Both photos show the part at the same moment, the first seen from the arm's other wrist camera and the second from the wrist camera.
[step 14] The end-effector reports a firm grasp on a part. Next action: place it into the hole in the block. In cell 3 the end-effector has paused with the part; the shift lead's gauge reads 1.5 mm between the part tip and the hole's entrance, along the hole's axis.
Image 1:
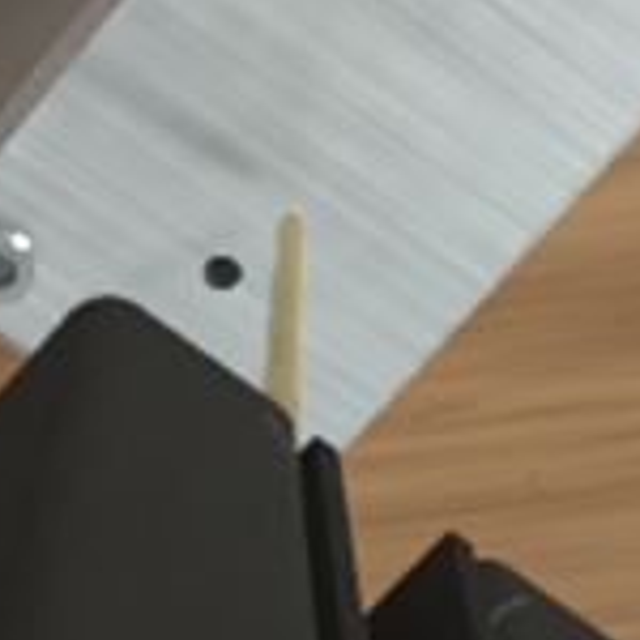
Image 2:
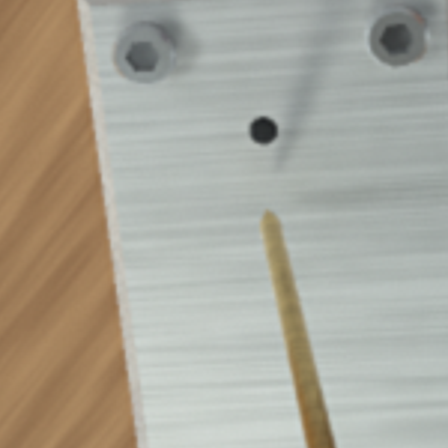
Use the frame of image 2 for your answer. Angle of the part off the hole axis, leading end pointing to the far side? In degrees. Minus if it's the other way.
-1
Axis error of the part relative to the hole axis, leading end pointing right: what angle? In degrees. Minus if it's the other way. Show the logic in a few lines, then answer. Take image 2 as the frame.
Leading end at x=267, y=210
30 mm back along its center line: x=316, y=425
If it were straight, that would be at x=235, y=409
The difference has a component of 83.4 px right
At about 16.06 px/mm, that's 83.4 / 16.06 = 5.2 mm
Its rear end leans asin(5.2 / 30) = 10° that way, so its leading end points left
Final answer: -10
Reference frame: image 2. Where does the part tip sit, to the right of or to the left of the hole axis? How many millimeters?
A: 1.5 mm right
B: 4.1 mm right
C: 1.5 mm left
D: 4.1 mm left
A
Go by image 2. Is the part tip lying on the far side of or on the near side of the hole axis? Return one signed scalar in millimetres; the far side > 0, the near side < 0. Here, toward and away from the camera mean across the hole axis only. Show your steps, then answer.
Image 2: leading end at x=267, y=210, hole at x=263, y=130
Image 1: leading end at x=292, y=212, hole at x=222, y=273
Let g be the gap along the axis, d the offset away from image 2's camera, and s the offset to the right in image 2
s ≈ 1.5 mm
In image 2 it looks 6.5 mm out along the axis: 0.36 g + 0.93 d - 0.02 s = 6.5
In image 1 it looks -3.4 mm out along the axis: 0.52 g - 0.49 d - 0.7 s = -3.4
Solving: g = 1.5 mm, d = 6.4 mm
Final answer: 6.4
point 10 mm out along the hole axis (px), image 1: x=228, y=366
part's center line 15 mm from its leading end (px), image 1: x=285, y=315
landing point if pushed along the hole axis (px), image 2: x=268, y=202
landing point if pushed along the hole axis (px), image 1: x=290, y=199
